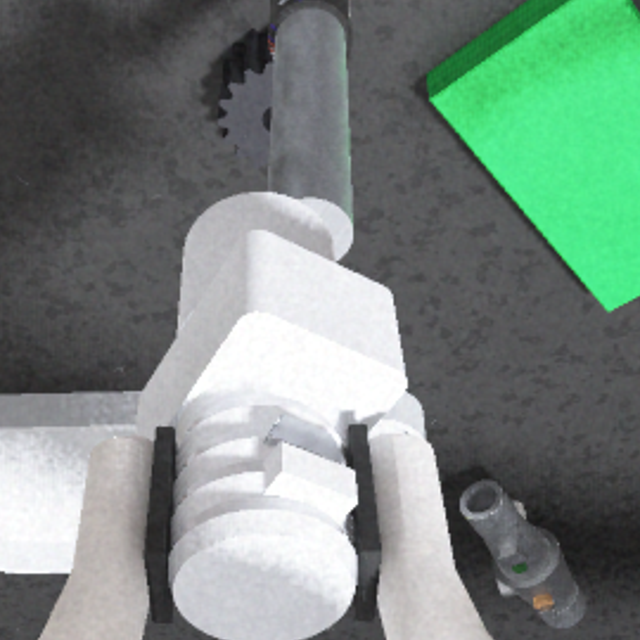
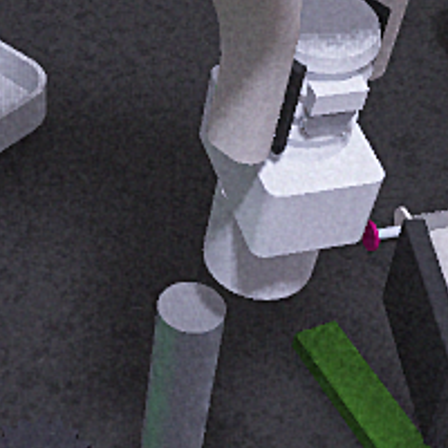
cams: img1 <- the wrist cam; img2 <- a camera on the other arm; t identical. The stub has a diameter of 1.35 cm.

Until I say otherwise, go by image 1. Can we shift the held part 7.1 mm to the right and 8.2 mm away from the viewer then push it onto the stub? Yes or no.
No. Swing the held part's tail end 2.4° to the left and 4.5° away from the viewer, pivoting on its leading end. Then make that move, and push it straight on.
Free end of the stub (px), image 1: [309, 234]
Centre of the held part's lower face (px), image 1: [259, 257]
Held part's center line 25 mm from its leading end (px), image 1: [260, 376]
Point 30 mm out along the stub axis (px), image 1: [308, 373]
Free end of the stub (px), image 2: [191, 307]
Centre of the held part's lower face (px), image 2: [257, 256]
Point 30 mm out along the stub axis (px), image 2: [208, 196]
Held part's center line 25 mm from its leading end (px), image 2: [282, 165]
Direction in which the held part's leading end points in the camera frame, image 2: [-0.04, 0.65, 0.76]
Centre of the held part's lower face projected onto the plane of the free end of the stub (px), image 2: [246, 312]
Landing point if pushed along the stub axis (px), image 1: [263, 188]
